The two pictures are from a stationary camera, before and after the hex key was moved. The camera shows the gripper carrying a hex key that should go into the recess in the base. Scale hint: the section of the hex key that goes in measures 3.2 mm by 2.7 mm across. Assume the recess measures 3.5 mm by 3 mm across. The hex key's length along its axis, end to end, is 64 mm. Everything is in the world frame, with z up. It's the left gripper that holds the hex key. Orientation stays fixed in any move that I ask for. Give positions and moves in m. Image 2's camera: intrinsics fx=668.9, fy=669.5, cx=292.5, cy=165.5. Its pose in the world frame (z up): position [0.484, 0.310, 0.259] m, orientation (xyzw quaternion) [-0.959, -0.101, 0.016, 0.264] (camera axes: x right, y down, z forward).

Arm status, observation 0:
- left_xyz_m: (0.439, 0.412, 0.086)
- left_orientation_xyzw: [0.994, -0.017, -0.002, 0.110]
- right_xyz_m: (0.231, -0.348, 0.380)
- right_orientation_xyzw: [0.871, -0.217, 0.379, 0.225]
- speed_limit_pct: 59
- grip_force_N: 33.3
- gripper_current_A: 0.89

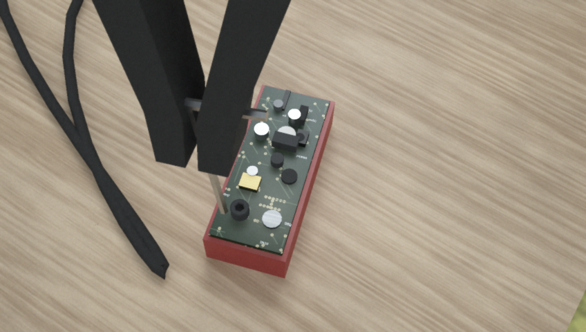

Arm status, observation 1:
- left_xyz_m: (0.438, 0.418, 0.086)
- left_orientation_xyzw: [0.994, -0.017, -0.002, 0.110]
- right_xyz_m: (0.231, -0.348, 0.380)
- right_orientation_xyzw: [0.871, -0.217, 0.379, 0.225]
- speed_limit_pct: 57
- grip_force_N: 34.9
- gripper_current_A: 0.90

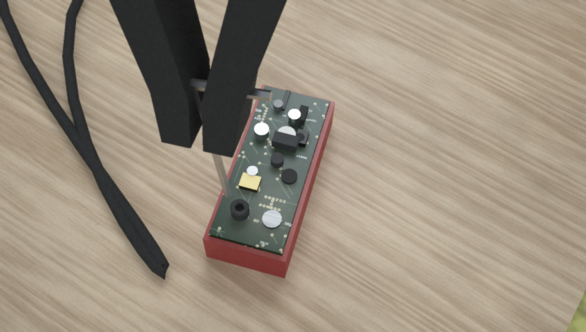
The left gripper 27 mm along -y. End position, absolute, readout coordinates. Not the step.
(0.438, 0.391, 0.086)
